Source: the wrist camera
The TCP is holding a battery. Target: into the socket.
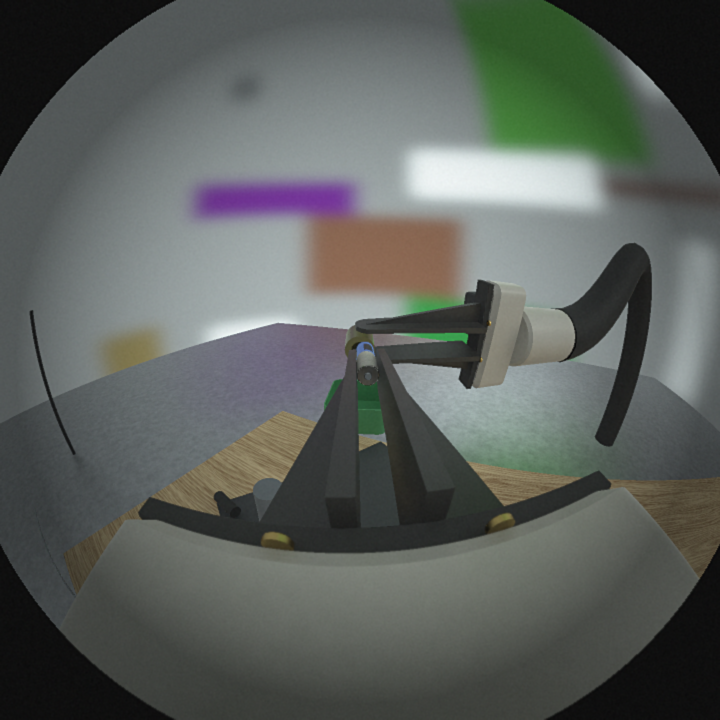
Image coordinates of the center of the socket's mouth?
(359, 350)

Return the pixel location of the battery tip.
(364, 349)

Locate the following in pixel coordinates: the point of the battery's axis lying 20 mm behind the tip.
(366, 359)

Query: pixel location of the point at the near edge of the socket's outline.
(359, 342)

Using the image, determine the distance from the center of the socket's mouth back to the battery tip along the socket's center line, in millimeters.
15.2 mm

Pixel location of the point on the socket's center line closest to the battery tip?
(359, 360)

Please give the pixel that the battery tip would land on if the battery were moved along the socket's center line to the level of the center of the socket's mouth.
(364, 339)

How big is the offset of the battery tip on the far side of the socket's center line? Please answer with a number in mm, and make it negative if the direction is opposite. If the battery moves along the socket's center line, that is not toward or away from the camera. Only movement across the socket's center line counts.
-7.6

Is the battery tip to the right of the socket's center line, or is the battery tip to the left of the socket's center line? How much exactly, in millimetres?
Right, 3.5 mm

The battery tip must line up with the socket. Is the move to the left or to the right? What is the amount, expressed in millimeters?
Left, 3.5 mm

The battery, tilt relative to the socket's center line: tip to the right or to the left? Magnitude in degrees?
Left, 1°

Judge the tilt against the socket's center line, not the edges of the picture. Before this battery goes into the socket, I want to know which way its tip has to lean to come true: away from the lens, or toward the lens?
Toward the lens

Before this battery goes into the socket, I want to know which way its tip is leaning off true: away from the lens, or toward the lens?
Away from the lens

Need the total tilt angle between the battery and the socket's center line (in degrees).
10°
